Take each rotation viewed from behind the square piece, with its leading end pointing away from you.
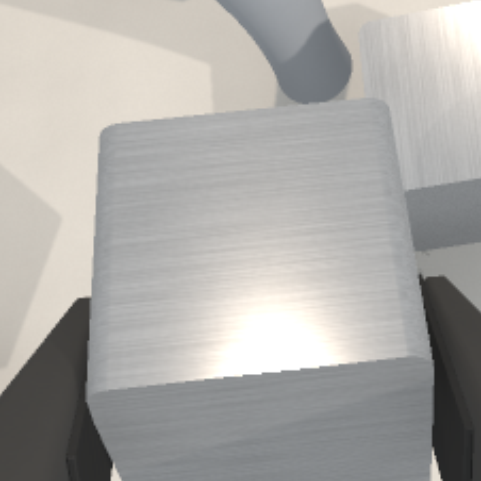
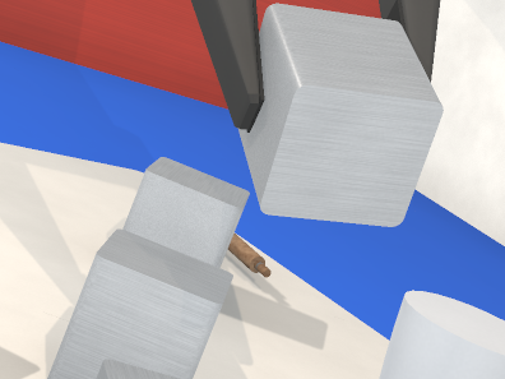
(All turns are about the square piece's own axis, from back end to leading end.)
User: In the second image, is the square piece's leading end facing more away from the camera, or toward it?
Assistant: Toward
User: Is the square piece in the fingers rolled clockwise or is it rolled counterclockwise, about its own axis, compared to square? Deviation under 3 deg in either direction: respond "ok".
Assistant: Counterclockwise
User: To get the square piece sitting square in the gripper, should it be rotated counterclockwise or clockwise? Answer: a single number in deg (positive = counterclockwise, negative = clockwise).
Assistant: -4
